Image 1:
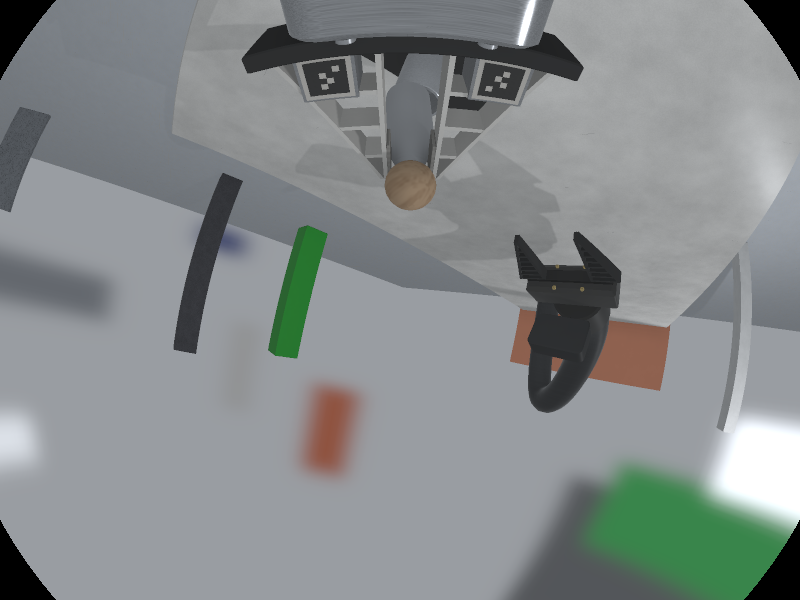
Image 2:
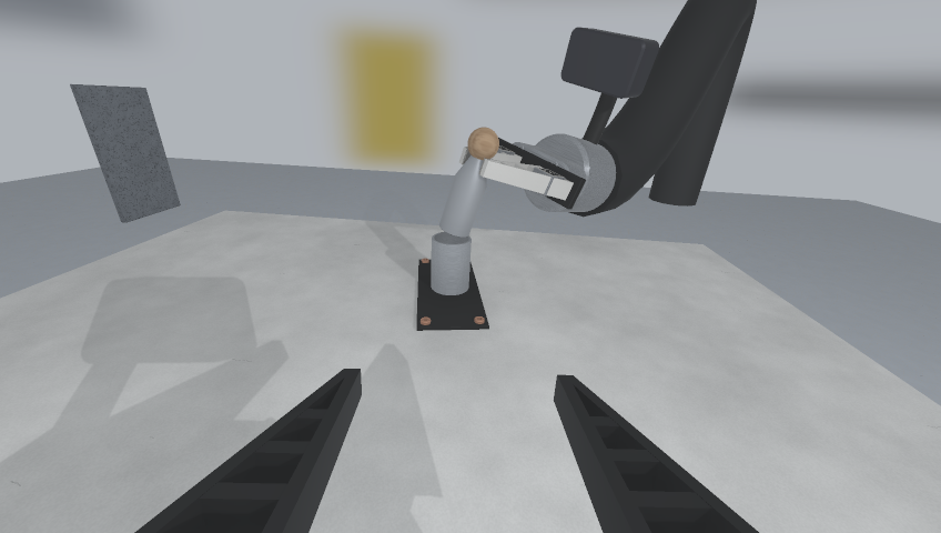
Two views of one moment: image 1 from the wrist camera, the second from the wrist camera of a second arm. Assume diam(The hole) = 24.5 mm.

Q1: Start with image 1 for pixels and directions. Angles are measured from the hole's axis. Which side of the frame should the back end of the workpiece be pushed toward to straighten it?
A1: Left

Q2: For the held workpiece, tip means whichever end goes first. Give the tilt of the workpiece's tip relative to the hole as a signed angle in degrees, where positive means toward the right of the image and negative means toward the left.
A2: -11°

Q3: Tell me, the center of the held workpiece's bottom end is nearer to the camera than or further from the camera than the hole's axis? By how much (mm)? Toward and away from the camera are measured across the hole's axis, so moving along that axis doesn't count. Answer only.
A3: nearer, 5 mm

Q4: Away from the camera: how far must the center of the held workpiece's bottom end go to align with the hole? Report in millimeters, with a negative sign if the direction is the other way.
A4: 5

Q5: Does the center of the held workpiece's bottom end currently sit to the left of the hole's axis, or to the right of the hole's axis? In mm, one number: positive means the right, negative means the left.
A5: -5

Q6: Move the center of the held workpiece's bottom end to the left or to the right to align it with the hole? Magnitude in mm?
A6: right, 5 mm

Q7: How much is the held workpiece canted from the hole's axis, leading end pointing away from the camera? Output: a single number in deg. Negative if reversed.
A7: 12

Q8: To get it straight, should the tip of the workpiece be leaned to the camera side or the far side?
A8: Lean it 12° to the camera side.
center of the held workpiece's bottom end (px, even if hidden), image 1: [407, 98]
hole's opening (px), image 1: [416, 102]
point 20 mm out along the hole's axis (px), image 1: [408, 127]
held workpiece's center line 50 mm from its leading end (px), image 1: [409, 164]
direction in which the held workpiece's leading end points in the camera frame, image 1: [0.00, -0.97, 0.26]
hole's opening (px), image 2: [451, 237]
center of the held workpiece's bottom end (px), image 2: [454, 229]
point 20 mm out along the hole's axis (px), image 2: [452, 210]
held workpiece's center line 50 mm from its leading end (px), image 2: [477, 161]
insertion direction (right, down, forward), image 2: [-0.05, 0.91, 0.42]
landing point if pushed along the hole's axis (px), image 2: [453, 234]
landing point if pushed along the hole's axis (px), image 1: [409, 93]

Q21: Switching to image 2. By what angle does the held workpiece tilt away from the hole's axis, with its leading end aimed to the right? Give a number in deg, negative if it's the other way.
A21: -16
